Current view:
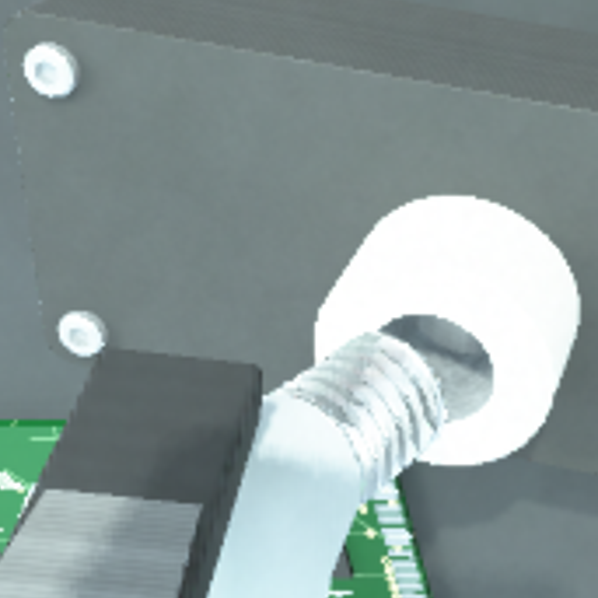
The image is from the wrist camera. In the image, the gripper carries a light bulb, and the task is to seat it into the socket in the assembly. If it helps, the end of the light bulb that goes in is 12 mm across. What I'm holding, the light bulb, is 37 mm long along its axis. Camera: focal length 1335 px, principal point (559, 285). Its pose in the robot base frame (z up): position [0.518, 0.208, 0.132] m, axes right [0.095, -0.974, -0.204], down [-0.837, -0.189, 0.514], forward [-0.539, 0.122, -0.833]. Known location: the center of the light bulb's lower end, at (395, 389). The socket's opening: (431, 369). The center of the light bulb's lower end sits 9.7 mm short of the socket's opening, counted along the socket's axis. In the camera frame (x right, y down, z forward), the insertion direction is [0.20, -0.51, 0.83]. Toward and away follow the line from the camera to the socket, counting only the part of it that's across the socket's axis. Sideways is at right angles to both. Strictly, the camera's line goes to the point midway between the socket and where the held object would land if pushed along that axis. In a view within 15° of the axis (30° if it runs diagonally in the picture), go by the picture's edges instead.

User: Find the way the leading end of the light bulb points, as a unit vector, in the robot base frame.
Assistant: [0.00, -0.35, -0.94]
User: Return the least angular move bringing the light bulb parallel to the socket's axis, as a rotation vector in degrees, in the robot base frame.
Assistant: [20, 0, 0]
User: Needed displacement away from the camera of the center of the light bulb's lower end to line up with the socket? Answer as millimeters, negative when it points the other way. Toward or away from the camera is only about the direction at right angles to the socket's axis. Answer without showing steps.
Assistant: 4.1
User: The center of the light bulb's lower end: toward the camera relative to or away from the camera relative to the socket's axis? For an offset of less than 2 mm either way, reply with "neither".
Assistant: toward
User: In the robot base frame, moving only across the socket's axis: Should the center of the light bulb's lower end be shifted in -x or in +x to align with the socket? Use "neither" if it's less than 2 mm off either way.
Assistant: -x
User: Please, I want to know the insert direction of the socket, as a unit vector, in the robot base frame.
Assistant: [0.00, 0.00, -1.00]
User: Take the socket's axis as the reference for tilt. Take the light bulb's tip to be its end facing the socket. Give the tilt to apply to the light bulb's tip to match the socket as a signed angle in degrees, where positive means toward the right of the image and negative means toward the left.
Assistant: -19°
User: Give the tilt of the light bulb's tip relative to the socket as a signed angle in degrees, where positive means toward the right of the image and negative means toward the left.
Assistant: +19°
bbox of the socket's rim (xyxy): [368, 313, 495, 422]
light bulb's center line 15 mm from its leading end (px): (278, 478)
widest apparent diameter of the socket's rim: 132 px
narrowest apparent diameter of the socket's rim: 103 px
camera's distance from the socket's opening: 12.8 cm
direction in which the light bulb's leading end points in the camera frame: [0.53, -0.42, 0.74]
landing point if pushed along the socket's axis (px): (427, 329)
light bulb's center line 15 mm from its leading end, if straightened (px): (337, 499)
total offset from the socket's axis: 4.6 mm
